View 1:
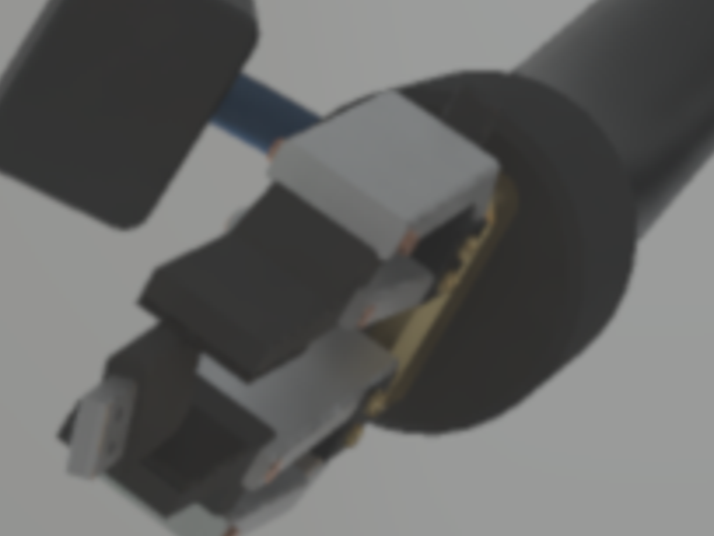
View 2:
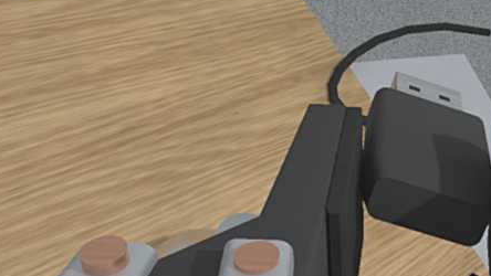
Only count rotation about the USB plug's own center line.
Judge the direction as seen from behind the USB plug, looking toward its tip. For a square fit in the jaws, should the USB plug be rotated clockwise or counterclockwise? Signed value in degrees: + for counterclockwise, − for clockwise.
18.1

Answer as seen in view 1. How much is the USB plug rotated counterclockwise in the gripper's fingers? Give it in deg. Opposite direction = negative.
18.1

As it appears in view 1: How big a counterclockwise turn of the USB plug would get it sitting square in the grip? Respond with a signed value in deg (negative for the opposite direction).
-18.1

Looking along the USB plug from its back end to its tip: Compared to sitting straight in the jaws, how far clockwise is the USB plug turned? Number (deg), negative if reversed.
18.1
